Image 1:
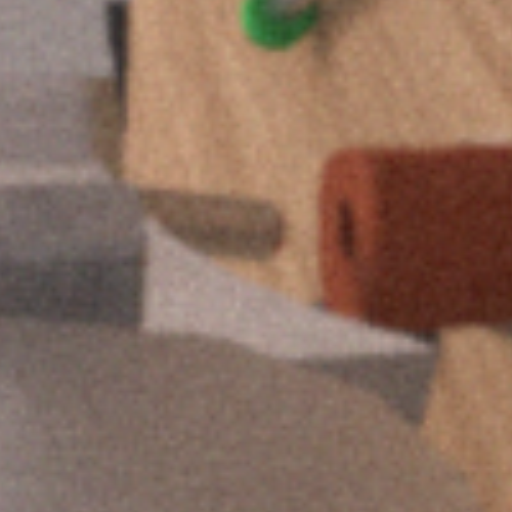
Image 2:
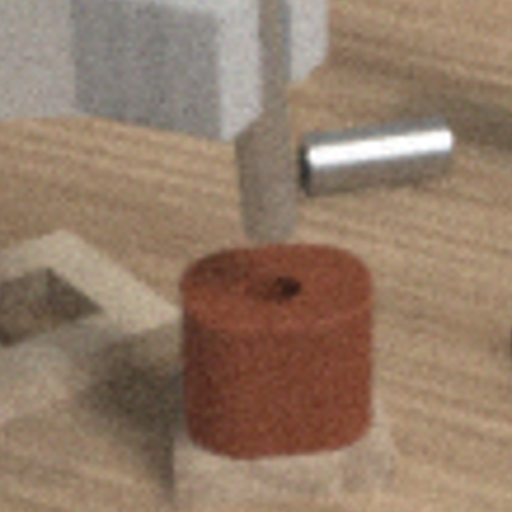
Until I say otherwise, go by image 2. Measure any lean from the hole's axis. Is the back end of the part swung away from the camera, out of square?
No
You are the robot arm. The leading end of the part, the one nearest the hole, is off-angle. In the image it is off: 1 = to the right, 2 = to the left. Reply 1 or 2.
1
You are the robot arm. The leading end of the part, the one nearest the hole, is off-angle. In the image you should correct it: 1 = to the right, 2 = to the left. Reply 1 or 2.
2
